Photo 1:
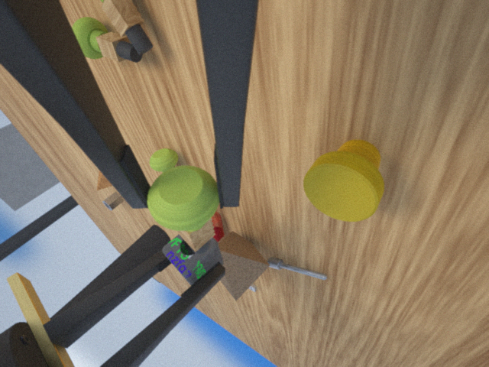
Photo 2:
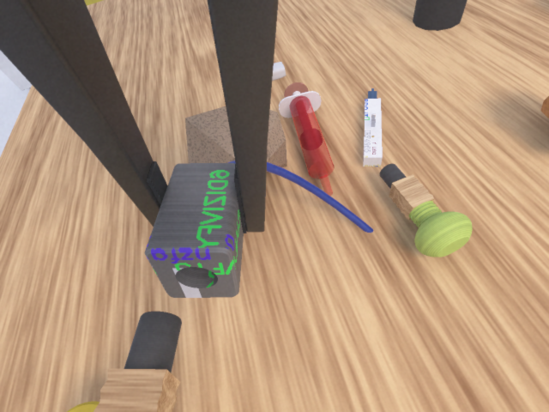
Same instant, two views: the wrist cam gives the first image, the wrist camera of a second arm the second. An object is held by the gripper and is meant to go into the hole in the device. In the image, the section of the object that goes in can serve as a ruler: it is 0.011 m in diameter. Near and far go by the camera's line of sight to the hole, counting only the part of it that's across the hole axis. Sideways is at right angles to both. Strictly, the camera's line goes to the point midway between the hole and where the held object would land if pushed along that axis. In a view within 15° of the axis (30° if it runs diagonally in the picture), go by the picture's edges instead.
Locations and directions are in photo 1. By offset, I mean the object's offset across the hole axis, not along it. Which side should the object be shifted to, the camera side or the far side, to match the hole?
The far side, 7.3 mm.
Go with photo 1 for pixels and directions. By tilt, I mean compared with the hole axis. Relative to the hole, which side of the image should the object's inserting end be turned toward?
Right
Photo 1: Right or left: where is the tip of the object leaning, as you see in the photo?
left
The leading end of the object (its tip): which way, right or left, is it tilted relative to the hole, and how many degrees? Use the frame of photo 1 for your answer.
Left, 2°
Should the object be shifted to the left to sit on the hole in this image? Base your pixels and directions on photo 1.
Yes
